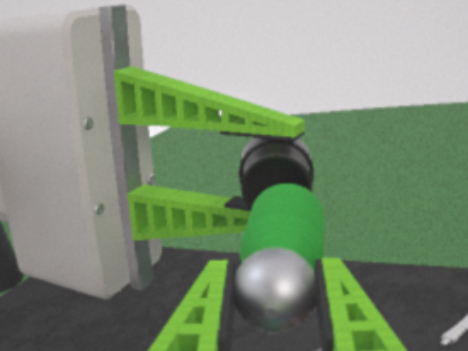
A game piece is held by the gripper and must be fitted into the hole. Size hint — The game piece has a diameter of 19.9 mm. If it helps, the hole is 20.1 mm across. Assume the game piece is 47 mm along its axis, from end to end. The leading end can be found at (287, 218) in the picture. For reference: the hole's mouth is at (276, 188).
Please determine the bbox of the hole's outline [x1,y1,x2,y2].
[245, 158, 308, 217]
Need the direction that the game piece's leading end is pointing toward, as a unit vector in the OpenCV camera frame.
[0.11, -0.38, 0.92]
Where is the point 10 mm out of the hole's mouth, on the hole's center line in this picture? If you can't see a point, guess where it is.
(277, 200)
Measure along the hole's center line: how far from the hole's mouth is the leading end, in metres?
0.0279 m
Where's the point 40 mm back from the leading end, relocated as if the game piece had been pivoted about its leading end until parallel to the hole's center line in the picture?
(293, 295)
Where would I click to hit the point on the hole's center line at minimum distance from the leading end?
(277, 224)
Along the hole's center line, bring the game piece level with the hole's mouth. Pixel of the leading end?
(285, 182)
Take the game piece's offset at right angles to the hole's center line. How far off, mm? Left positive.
-2.7 mm
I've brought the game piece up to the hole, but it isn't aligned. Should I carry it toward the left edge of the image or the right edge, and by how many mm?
The left edge, 2.7 mm
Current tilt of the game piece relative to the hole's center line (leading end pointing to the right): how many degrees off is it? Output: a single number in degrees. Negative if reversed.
6
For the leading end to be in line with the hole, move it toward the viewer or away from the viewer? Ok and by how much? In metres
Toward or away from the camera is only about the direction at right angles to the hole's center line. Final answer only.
away, 0.0018 m
